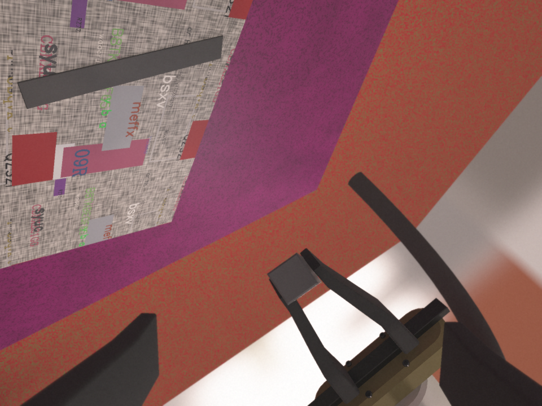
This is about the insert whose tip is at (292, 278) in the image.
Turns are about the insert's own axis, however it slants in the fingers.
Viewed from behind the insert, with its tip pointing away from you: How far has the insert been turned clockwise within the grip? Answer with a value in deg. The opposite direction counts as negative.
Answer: -4

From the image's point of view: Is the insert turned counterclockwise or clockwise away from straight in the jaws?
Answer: clockwise
